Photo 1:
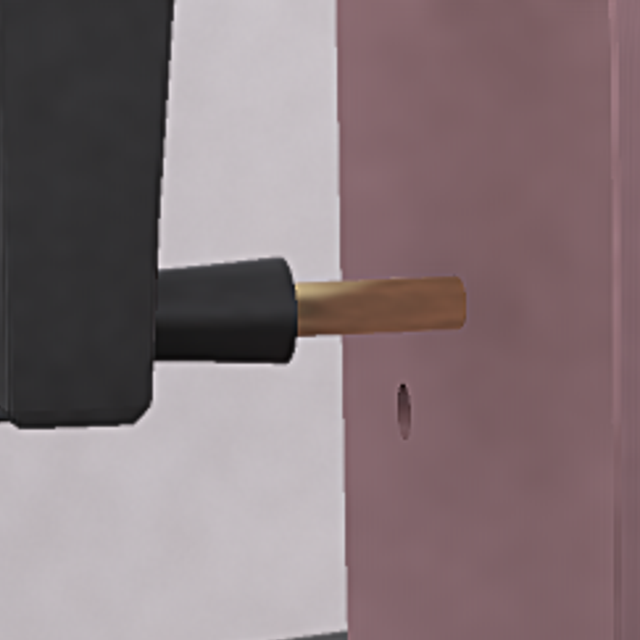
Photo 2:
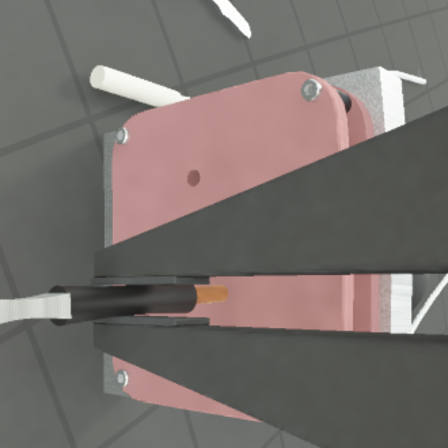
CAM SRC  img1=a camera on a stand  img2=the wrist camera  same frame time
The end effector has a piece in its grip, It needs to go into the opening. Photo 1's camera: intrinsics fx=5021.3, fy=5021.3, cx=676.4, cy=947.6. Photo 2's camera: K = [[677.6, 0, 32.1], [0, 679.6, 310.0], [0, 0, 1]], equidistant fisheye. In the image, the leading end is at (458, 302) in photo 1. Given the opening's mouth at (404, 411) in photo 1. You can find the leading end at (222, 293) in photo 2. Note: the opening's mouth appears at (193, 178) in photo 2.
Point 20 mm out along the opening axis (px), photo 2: (131, 167)

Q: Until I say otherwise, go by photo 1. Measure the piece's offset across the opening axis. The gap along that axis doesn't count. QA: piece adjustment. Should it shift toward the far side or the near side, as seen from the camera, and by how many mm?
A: Far side, 28 mm
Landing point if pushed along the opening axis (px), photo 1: (499, 301)

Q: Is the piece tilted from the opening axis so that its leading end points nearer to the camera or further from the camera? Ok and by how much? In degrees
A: Further, 3 deg
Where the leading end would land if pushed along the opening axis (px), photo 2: (230, 293)
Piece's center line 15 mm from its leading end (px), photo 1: (243, 312)
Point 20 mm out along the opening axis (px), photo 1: (134, 422)
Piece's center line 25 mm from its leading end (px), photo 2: (140, 299)
